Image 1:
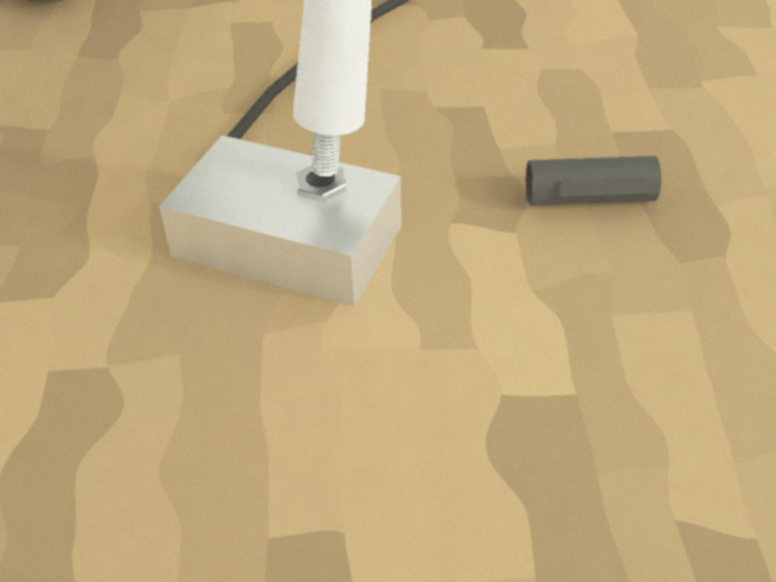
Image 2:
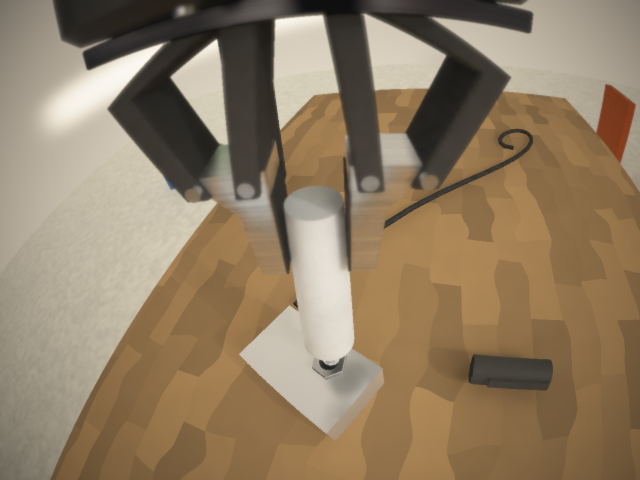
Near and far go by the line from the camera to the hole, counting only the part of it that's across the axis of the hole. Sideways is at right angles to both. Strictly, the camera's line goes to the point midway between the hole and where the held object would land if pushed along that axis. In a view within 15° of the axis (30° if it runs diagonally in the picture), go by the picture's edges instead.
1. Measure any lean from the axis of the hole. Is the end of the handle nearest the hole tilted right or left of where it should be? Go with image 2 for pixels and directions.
left
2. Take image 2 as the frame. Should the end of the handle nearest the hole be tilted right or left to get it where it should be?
right
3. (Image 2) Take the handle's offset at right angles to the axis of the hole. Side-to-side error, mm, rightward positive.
2 mm
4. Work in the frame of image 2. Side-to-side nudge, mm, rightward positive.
-2 mm
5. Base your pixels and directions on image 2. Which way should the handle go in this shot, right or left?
It should go left.
